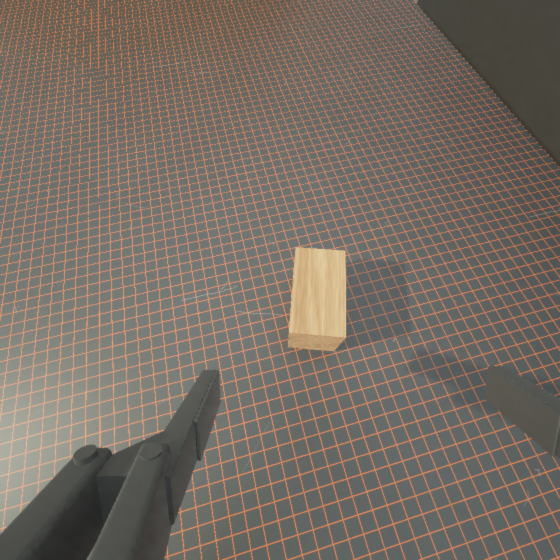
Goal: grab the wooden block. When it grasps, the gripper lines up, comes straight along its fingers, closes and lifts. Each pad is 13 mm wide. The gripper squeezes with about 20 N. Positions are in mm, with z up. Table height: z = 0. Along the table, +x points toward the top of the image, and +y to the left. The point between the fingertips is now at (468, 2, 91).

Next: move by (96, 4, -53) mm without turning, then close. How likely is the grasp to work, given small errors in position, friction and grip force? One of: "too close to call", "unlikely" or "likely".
too close to call

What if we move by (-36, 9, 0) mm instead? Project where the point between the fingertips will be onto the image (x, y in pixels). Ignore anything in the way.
(337, 500)

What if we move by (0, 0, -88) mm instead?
(322, 394)
